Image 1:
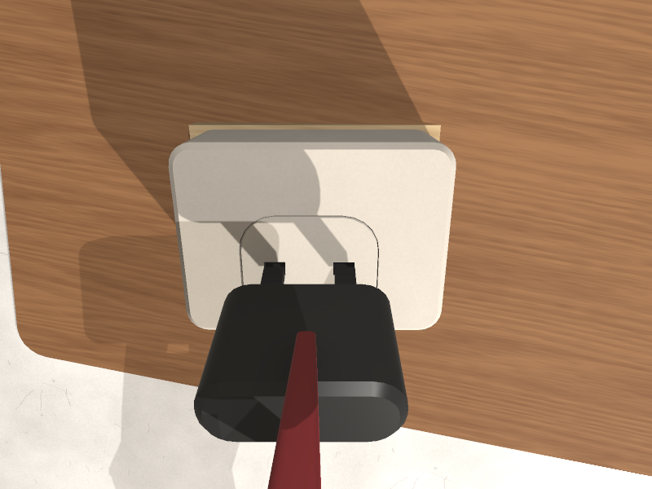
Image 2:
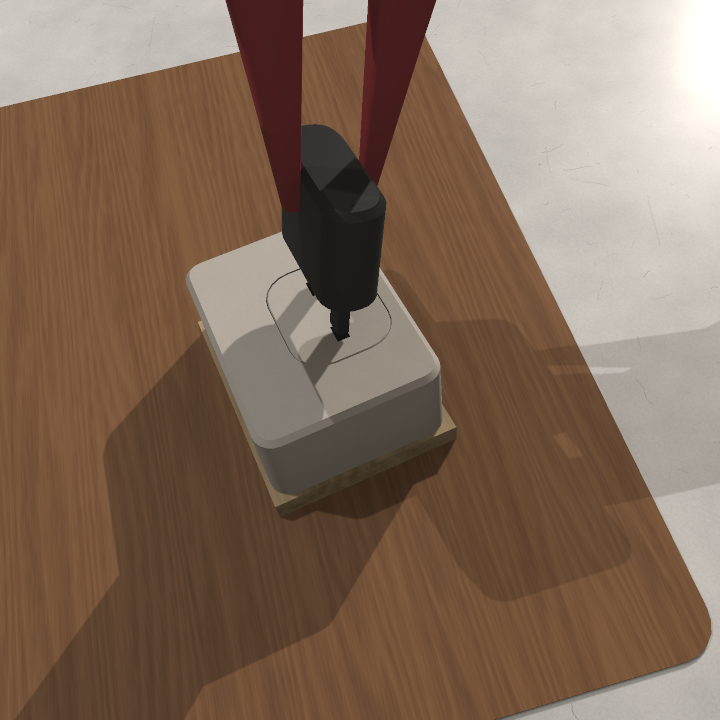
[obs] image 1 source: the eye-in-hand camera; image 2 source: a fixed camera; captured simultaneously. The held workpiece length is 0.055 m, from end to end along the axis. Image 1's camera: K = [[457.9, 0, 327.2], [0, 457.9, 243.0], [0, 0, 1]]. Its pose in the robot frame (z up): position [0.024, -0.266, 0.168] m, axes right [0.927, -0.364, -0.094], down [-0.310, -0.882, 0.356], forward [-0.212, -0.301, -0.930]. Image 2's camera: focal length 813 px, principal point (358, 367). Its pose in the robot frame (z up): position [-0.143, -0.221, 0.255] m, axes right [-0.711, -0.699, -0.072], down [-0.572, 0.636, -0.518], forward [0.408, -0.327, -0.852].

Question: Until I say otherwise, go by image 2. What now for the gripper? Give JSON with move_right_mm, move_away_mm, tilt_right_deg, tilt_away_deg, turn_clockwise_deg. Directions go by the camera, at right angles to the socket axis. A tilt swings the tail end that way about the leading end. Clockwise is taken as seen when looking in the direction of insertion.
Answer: {"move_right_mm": 0.0, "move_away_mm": -0.2, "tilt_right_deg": -10, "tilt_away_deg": -2, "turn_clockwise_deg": 0}
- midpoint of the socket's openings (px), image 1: (309, 268)
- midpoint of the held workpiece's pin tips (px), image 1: (309, 271)
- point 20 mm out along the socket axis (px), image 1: (306, 298)
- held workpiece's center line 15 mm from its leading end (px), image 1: (307, 301)
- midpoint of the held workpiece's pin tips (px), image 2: (326, 305)
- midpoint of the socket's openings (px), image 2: (327, 309)
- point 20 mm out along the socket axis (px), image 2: (318, 267)
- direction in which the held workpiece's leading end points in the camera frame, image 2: [-0.06, 0.65, 0.76]
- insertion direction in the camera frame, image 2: [0.11, 0.59, 0.80]
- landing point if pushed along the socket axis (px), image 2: (327, 308)
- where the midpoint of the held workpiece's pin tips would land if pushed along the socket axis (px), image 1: (309, 268)
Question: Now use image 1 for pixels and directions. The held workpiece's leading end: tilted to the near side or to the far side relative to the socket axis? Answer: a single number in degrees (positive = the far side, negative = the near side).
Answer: -10
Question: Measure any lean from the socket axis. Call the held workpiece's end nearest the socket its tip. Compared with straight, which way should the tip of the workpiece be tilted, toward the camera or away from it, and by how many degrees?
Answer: Away from the camera, 10°
